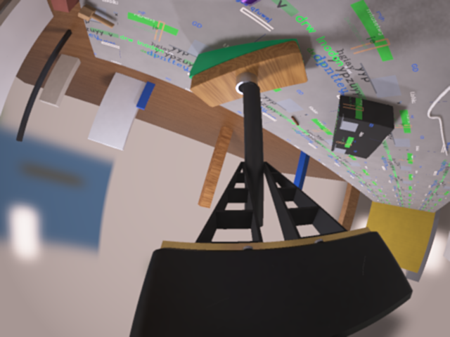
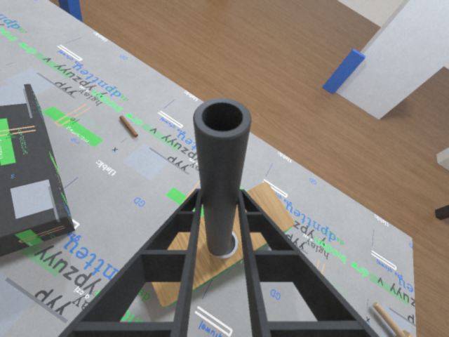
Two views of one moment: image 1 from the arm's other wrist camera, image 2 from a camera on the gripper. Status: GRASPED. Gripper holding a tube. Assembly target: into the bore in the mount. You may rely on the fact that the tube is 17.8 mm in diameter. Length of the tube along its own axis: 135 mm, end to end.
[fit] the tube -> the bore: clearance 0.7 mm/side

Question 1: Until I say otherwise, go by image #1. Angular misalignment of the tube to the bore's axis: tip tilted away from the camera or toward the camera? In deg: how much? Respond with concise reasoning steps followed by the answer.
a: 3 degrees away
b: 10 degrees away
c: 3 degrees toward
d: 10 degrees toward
If it were straight, the tube would be seen about 50° from end-on
It's seen about 60° from end-on
Its tail end leans 60 - 50 = 10° away from the camera, so its tip points toward the camera
Answer: d
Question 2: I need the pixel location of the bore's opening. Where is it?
(247, 88)
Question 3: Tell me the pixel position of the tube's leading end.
(251, 88)
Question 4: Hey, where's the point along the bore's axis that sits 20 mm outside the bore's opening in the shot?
(248, 103)
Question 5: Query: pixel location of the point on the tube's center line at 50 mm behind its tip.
(253, 135)
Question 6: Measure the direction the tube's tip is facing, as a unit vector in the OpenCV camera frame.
[0.00, -1.00, 0.06]
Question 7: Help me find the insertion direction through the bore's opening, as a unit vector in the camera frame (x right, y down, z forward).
[0.02, -0.97, 0.24]
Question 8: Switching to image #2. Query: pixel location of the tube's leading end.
(218, 244)
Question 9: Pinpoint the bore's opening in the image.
(223, 242)
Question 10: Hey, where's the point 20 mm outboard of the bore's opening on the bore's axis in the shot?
(224, 239)
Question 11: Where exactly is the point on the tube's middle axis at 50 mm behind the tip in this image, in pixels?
(219, 220)
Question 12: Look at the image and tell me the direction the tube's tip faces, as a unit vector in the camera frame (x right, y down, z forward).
[-0.03, 0.56, 0.83]
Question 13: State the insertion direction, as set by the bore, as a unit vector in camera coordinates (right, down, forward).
[-0.05, 0.41, 0.91]
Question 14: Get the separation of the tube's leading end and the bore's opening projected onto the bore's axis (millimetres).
1.7 mm
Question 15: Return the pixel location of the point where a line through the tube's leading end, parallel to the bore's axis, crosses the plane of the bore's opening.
(218, 244)
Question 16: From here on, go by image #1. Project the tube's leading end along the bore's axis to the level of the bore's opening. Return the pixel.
(251, 87)
